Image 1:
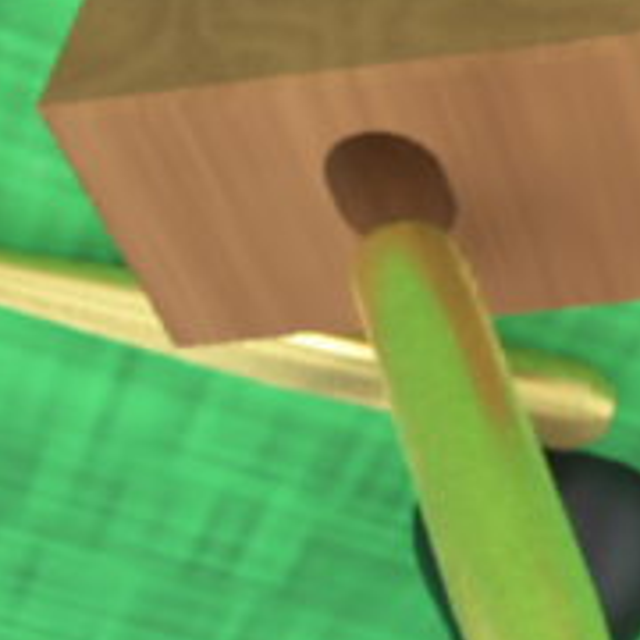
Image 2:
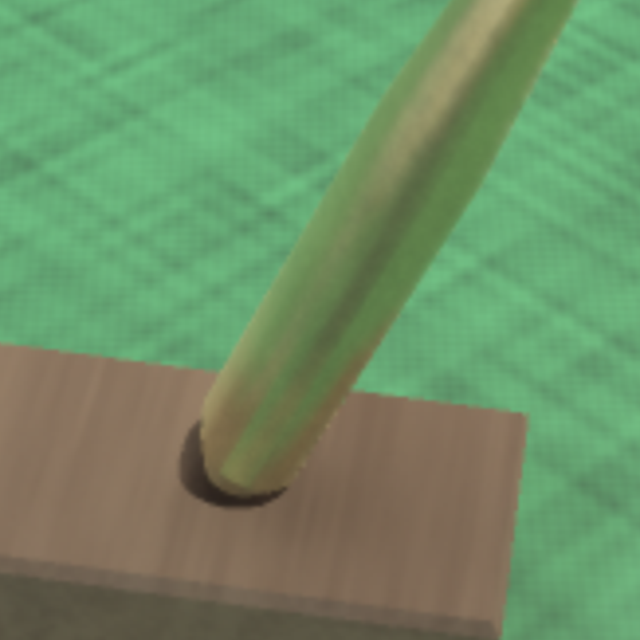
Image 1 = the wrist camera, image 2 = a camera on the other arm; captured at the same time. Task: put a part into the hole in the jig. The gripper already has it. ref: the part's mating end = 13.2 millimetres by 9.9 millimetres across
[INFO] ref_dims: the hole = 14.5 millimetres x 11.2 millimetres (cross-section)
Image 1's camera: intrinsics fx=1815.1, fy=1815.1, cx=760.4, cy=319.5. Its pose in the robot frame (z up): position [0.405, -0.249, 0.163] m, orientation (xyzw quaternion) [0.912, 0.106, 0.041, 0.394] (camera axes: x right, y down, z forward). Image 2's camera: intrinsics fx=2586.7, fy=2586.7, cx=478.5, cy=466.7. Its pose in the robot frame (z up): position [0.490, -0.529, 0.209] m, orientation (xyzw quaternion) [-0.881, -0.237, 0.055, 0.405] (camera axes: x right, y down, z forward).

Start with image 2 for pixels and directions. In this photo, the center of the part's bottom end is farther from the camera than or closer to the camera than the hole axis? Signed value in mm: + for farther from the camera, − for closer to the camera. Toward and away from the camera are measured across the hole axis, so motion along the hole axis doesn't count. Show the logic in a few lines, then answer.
Image 2: leading end at (234, 464), hole at (238, 458)
Image 1: leading end at (402, 248), hole at (391, 191)
Let g be the gap along the axis, d the offset away from image 2's camera, and s the offset to the right in image 2
s ≈ -0.4 mm
In image 2 it looks -0.6 mm out along the axis: 0.74 g + 0.67 d = -0.6
In image 1 it looks 4.9 mm out along the axis: 0.69 g - 0.6 d - 0.4 s = 4.9
Solving: g = 3.1 mm, d = -4.3 mm
=> -4.3

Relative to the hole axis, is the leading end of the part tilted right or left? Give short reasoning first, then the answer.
Leading end at (234, 464)
50 mm back along its center line: (466, 84)
If it were straight, that would be at (252, 14)
The difference has a component of 215.9 px right
At about 12.12 px/mm, that's 215.9 / 12.12 = 17.8 mm
Its back end leans asin(17.8 / 50) = 21° that way, so its leading end points left
=> left

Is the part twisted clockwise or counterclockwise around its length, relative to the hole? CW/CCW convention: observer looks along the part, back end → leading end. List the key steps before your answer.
Across its leading end, its midline runs from (205, 455) to (262, 473)
Matched to the hole, that would run from (205, 452) to (262, 476)
So it's rolled about 9° counterclockwise
=> counterclockwise

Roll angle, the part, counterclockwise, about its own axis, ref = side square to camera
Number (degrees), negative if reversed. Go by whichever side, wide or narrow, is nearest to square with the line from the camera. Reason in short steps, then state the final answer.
Across its leading end, its midline runs from (205, 455) to (262, 473)
Square to the camera, that would run from (207, 448) to (260, 480)
So it's rolled about 21° counterclockwise
=> +21

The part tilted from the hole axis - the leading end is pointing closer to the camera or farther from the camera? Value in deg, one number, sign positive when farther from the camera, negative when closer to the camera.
+4

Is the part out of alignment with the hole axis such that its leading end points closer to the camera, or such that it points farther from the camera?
farther
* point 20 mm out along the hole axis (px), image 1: (355, 352)
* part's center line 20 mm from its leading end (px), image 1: (453, 396)
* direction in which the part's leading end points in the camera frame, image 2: [-0.44, 0.63, 0.64]
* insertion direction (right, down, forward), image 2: [-0.09, 0.74, 0.67]
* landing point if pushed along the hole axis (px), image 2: (233, 488)
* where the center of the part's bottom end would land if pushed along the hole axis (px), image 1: (406, 225)

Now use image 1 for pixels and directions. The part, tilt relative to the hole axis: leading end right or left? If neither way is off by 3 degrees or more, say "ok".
left

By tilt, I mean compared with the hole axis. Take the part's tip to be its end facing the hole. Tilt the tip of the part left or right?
Right
